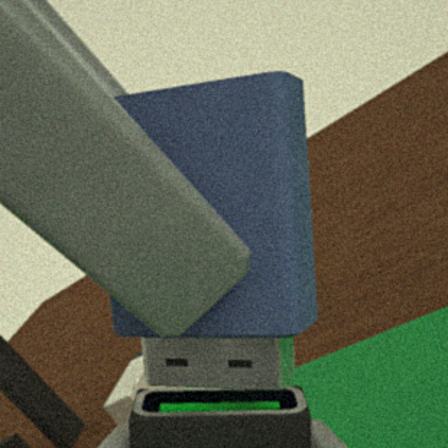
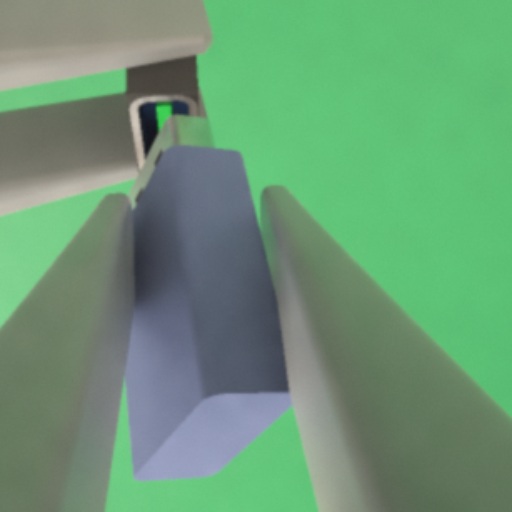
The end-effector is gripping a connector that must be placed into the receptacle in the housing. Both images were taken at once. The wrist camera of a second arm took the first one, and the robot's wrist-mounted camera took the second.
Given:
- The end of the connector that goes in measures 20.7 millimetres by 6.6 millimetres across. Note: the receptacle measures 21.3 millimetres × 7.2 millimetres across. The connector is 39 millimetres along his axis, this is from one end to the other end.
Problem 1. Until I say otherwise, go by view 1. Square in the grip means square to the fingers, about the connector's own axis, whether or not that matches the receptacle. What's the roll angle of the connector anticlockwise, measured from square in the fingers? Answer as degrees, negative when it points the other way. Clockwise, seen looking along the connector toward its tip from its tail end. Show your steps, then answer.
Across its tip, its midline runs from [152, 379] to [291, 383]
Square in the fingers, that would run from [144, 387] to [294, 375]
So it's rolled about 22° clockwise
Answer: -22

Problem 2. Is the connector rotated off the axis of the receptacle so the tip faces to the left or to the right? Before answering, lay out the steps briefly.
Tip at [219, 381]
30 mm back along its center line: [199, 159]
If it were straight, that would be at [214, 158]
The difference has a component of 15.3 px to the left
At about 7.82 px/mm, that's 15.3 / 7.82 = 2.0 mm
Its tail end leans asin(2.0 / 30) = 4° that way, so its tip points to the right
Answer: Right

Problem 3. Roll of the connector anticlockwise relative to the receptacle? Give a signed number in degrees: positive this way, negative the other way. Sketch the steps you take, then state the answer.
Across its tip, its midline runs from [152, 379] to [291, 383]
Matched to the receptacle, that would run from [144, 387] to [294, 375]
So it's rolled about 22° clockwise
Answer: -22

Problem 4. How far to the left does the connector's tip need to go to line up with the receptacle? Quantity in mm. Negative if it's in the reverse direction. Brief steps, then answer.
Tip at [219, 381], receptacle at [219, 400]
Gap along the axis ≈ 2.9 mm
Pushed straight in, it lands at [219, 400]
Its miss has a component of 0.0 px to the left
Scale that way ≈ 7.19 px/mm
Offset = 0.0 / 7.19 = 0.0 mm
Answer: 0.0

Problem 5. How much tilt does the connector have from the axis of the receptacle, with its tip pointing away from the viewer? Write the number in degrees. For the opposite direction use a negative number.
-6

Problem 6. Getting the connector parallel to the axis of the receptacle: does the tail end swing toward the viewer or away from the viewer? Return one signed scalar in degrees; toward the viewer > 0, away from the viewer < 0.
+6
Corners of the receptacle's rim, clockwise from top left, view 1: [145, 391], [293, 388], [299, 410], [140, 413]
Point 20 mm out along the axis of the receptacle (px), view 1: [216, 259]
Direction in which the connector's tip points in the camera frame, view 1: [0.08, 0.98, 0.16]
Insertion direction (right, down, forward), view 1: [0.02, 0.96, 0.27]
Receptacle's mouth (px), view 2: [166, 143]
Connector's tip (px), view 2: [167, 159]
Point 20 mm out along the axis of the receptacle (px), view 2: [169, 271]
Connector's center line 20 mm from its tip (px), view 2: [186, 286]
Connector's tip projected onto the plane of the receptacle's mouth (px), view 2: [166, 143]
